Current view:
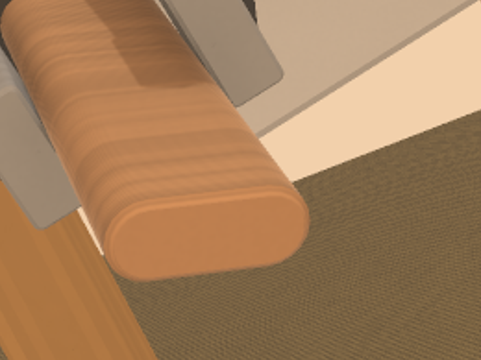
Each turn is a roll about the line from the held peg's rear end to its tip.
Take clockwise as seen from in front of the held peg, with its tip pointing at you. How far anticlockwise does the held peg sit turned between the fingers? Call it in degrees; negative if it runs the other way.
-29
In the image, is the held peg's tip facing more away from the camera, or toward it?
Toward
